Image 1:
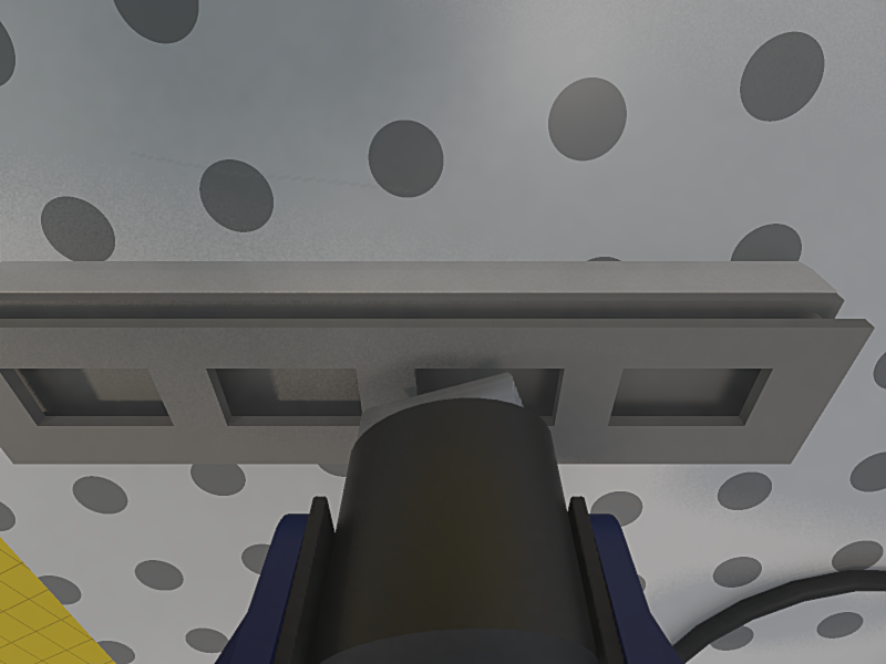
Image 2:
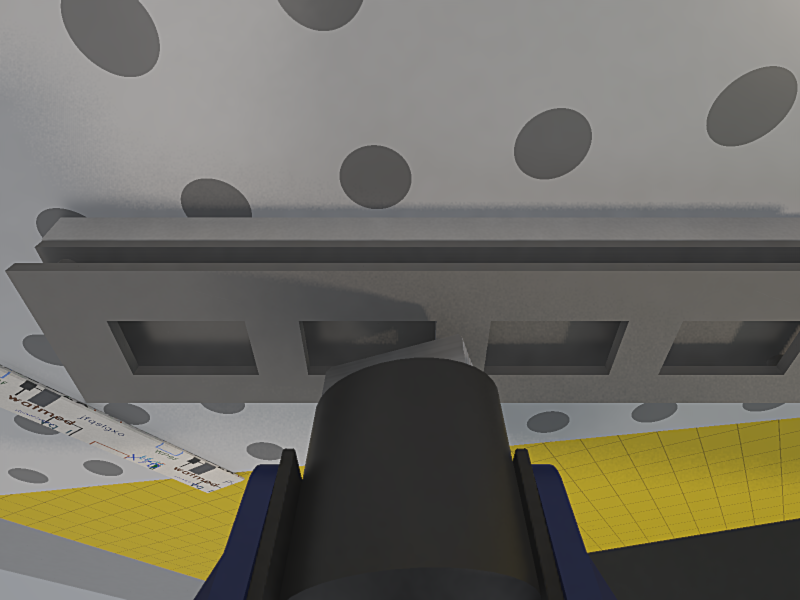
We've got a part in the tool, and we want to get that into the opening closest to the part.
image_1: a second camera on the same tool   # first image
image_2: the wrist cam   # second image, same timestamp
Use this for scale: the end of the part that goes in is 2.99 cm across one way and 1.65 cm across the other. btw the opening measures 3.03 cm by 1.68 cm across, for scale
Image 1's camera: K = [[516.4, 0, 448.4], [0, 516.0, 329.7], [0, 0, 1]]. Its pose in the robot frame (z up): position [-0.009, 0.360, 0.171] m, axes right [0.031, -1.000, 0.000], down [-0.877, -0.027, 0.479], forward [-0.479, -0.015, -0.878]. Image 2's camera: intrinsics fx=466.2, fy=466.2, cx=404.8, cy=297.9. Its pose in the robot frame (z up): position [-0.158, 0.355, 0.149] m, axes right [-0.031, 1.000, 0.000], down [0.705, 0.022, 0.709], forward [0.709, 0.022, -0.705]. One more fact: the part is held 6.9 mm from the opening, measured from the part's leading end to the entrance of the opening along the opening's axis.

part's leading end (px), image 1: [449, 417]
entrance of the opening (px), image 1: [487, 398]
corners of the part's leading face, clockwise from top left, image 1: [367, 408], [507, 372], [528, 427], [398, 457]
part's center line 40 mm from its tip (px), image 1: [448, 632]
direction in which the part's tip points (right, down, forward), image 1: [0.00, -0.60, 0.80]
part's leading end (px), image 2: [405, 375]
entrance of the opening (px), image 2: [369, 349]
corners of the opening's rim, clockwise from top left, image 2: [298, 320], [436, 320], [434, 374], [308, 374]
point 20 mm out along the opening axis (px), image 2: [363, 419]
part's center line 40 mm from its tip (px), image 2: [405, 570]
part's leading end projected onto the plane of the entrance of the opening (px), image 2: [405, 353]
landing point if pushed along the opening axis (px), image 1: [449, 393]
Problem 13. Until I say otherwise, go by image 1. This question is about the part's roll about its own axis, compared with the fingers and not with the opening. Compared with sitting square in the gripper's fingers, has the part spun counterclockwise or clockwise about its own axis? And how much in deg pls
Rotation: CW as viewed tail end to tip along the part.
counterclockwise, 19.6°
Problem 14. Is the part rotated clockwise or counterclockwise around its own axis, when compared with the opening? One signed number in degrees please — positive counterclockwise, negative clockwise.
+19.6
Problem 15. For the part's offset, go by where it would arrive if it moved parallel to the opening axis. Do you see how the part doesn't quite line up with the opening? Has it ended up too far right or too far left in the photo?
It's ended up too far left.
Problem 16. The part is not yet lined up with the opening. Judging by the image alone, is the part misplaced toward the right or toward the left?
Toward the left
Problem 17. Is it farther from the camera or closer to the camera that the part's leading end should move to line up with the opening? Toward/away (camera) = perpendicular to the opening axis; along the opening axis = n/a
farther
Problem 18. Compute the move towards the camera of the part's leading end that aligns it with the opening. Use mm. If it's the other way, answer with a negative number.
-1.9
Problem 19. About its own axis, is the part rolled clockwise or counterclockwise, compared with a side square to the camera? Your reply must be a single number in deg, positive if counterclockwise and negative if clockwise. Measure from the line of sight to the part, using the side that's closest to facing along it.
+19.6
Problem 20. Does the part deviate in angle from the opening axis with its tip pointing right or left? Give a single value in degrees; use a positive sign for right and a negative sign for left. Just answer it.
0.0
